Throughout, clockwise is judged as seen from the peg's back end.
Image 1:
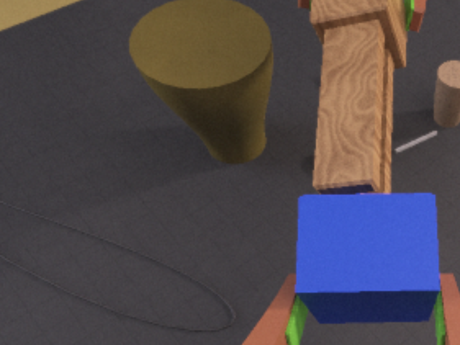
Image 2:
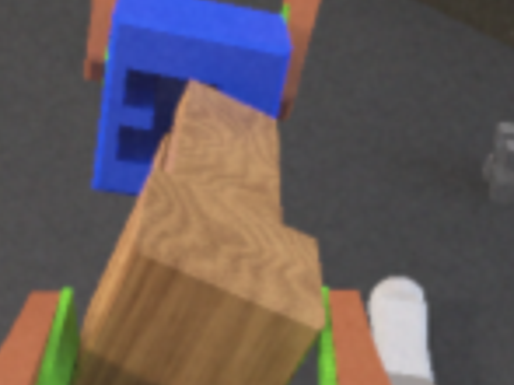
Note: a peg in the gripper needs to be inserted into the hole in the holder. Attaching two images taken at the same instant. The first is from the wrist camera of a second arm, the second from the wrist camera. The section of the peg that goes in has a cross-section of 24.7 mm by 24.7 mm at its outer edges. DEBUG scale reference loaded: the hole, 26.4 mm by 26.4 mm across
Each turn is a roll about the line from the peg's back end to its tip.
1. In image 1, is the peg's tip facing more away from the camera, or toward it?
toward
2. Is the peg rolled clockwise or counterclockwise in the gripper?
clockwise
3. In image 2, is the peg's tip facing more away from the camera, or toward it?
away
